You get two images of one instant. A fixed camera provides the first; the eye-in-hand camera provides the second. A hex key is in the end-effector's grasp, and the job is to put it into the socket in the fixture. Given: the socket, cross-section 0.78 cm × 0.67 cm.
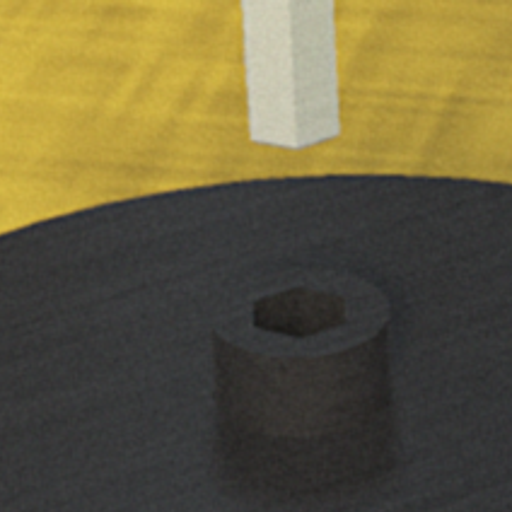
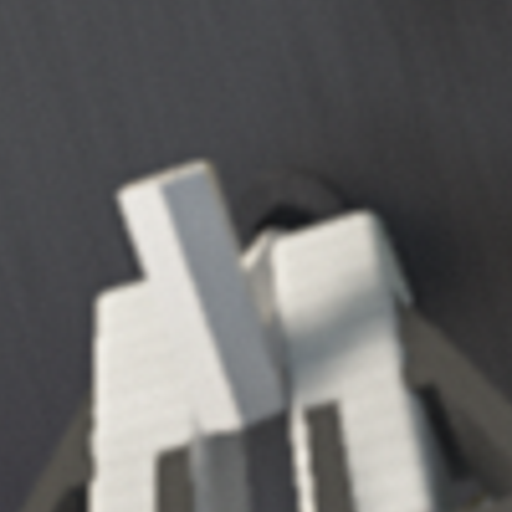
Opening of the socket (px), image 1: [299, 312]
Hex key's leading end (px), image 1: [294, 131]
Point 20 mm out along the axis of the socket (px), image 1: [287, 63]
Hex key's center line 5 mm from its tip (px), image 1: [290, 66]
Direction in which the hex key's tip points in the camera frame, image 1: [0.03, 0.83, 0.56]
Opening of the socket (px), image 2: [288, 235]
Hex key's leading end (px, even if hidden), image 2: [282, 264]
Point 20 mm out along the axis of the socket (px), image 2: [267, 270]
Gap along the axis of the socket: 14 mm
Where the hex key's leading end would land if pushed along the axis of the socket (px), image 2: [295, 239]
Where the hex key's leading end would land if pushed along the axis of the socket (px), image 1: [302, 306]
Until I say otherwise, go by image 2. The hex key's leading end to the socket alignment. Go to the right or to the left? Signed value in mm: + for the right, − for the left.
-1
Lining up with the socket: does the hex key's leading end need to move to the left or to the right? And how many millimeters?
Left, 1 mm
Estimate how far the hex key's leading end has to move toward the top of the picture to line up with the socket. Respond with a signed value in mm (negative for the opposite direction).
0
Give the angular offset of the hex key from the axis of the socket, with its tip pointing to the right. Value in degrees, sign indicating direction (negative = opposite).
-1
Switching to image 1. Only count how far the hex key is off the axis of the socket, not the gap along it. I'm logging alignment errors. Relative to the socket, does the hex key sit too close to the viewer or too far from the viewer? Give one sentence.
It sits too far from the viewer.
